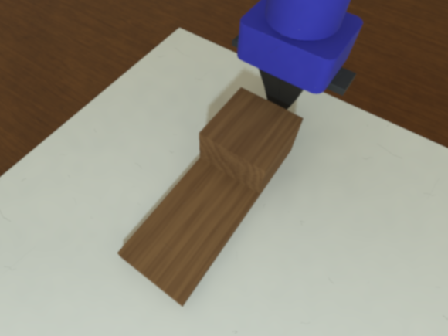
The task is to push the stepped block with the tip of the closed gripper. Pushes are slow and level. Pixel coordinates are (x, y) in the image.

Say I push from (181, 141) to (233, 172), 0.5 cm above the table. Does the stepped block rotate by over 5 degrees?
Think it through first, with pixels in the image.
In the image, it goes mostly right.
The center of mass is at (233, 164). Projected to the push's height, it's at (232, 172).
The push's line passes through the center of mass.
Pushing right, through the center of mass, slides it with almost no turn.
Answer: No.
